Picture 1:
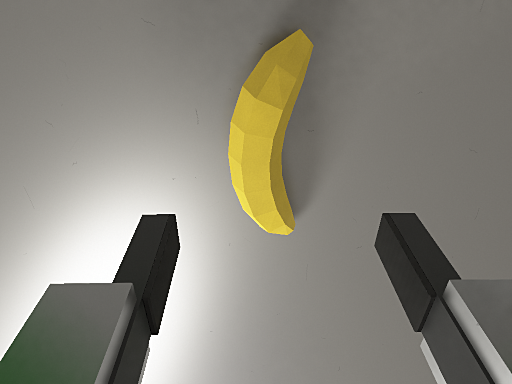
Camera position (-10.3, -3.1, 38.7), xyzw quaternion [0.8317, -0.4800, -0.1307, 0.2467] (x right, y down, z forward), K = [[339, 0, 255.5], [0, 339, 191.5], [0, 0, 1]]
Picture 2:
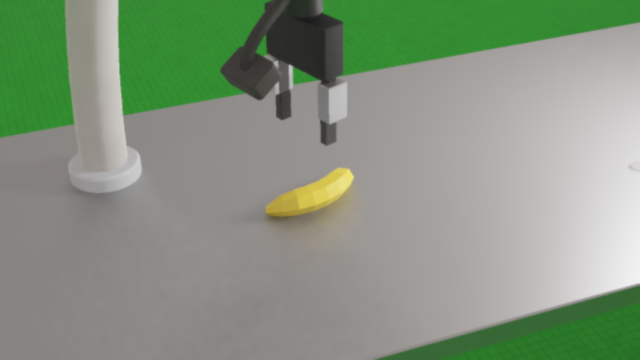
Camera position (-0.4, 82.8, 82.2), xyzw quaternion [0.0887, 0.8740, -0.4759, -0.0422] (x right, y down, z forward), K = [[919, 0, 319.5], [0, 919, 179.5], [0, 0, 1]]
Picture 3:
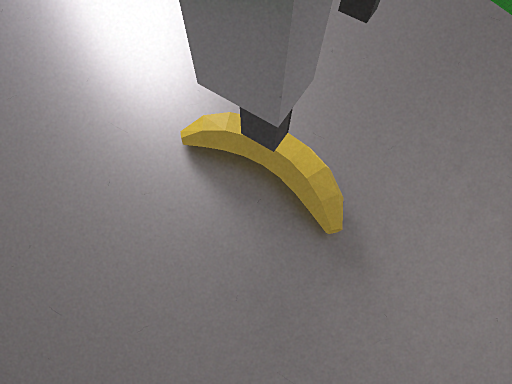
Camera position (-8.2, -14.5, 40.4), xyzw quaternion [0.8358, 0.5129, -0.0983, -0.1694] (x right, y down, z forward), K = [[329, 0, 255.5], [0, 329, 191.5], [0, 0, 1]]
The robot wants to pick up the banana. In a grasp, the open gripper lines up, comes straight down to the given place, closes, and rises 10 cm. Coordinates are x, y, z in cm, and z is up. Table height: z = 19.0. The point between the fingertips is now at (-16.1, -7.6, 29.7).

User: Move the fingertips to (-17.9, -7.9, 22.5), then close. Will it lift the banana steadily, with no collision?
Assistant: No.

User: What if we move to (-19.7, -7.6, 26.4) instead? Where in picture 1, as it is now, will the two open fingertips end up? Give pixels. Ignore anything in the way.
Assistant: (160, 237) and (304, 236)

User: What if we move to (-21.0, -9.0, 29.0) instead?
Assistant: (165, 311) and (322, 309)

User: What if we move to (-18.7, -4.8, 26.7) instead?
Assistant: (103, 202) and (264, 201)

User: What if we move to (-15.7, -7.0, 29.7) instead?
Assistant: (165, 213) and (371, 212)
